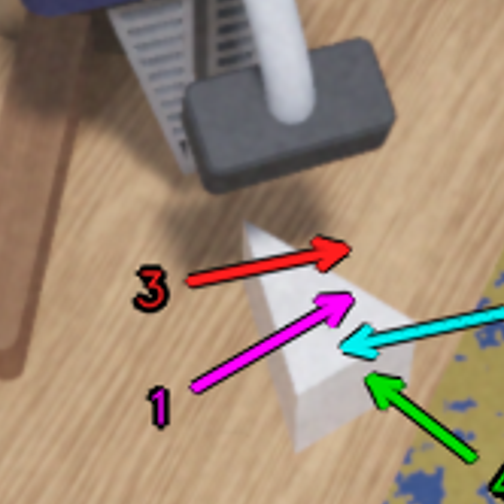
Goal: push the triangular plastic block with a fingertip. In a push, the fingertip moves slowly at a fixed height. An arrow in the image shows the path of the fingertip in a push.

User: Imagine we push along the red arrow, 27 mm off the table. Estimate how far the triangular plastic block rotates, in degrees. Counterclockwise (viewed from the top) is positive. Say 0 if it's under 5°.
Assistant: -53
